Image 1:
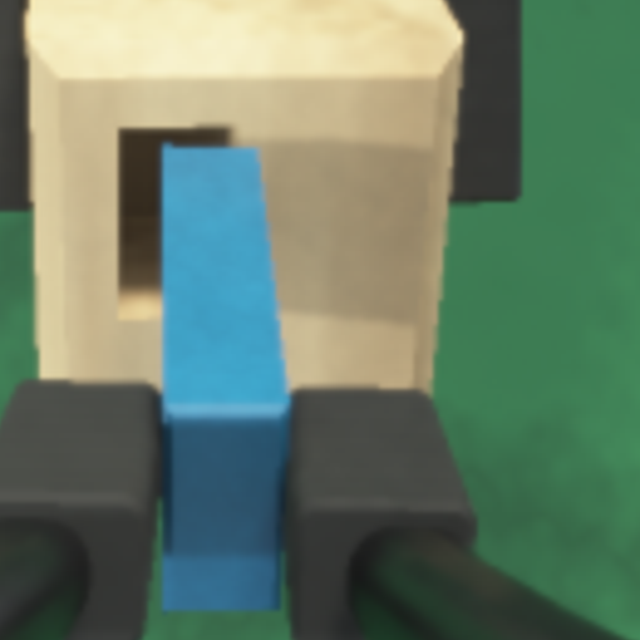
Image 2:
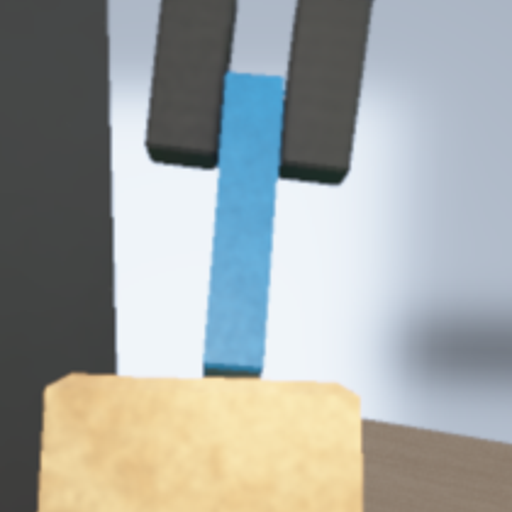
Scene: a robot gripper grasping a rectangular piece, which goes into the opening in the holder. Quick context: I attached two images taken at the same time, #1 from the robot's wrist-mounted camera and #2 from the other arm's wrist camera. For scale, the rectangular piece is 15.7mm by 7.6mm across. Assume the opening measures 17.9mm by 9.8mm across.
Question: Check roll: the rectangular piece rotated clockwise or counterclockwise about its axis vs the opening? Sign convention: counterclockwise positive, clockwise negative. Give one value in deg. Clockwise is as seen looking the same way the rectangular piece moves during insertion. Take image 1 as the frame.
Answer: 0

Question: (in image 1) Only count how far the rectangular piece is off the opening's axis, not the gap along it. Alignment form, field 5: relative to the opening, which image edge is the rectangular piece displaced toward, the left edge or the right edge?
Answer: Right edge

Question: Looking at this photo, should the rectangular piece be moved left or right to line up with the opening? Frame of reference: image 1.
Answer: It should be moved left.

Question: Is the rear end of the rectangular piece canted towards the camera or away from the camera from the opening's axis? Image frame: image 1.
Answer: towards

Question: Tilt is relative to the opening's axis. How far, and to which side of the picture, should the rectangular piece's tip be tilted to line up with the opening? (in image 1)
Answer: 3° to the left
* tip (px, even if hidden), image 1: [208, 232]
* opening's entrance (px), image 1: [177, 225]
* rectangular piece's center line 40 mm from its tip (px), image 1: [224, 514]
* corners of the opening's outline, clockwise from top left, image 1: [117, 127], [238, 126], [233, 316], [119, 319]
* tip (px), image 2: [230, 385]
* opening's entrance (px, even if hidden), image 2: [248, 408]
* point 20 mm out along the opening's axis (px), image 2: [250, 265]
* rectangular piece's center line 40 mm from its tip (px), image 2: [252, 107]
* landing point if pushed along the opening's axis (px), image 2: [230, 406]
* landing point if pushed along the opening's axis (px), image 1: [205, 216]

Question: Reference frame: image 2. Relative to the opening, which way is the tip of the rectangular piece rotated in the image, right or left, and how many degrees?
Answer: Left, 3 degrees
